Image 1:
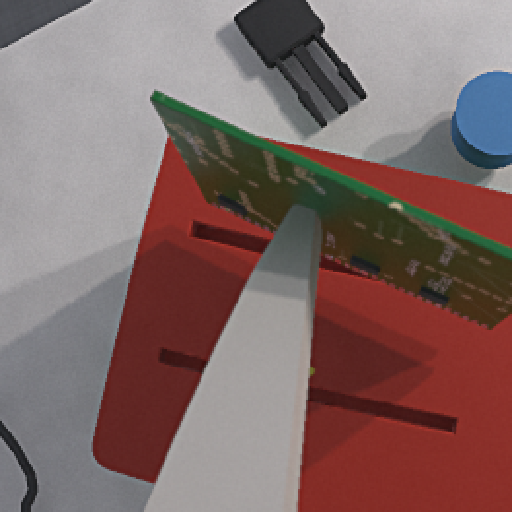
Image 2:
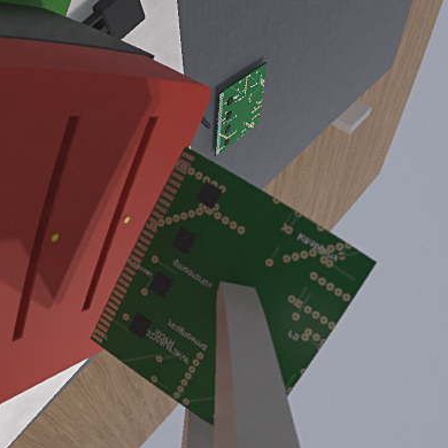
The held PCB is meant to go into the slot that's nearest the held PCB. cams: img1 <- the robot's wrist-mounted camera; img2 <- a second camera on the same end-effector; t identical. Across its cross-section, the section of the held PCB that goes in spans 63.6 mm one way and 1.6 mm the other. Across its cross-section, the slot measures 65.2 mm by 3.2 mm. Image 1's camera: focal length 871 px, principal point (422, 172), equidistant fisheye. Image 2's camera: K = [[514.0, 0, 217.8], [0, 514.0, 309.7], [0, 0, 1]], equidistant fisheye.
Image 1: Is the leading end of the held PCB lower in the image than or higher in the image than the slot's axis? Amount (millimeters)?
lower, 1 mm
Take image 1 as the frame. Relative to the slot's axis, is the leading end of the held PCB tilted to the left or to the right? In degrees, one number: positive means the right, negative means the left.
-2
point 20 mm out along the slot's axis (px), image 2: (166, 259)
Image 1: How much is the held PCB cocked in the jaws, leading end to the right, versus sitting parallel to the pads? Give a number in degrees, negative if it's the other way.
-5
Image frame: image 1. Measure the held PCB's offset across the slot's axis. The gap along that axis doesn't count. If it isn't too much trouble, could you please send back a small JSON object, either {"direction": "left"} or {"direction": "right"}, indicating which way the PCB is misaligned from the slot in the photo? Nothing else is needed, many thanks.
{"direction": "right"}
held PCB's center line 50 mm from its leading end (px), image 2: (284, 347)
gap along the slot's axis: 9 mm
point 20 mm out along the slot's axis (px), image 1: (329, 254)
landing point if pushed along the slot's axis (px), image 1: (349, 267)
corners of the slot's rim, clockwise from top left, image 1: (192, 221), (485, 290), (482, 304), (188, 235)
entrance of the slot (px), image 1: (335, 263)
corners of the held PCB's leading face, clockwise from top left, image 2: (183, 149), (185, 150), (93, 334), (91, 335)
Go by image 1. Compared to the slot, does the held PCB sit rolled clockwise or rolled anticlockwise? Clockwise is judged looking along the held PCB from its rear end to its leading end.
clockwise
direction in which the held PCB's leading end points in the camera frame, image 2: [-0.82, -0.55, 0.17]
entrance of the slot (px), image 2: (115, 221)
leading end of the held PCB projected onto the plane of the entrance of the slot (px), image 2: (111, 231)
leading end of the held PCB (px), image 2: (134, 247)
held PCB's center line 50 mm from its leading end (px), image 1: (348, 197)
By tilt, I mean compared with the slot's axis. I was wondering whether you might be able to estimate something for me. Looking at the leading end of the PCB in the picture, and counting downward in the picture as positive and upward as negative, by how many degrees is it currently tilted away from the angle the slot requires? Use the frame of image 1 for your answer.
+6°
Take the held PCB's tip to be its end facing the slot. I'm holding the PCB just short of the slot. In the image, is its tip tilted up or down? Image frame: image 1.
Down
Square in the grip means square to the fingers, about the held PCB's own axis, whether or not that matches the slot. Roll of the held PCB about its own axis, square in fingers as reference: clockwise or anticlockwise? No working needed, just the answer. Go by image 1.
clockwise
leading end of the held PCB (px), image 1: (347, 263)
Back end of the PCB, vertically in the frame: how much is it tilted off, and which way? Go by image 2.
3°, up
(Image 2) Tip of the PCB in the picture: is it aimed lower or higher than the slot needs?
lower
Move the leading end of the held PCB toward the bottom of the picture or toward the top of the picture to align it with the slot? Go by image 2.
up
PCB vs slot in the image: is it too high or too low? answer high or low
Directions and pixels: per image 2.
low
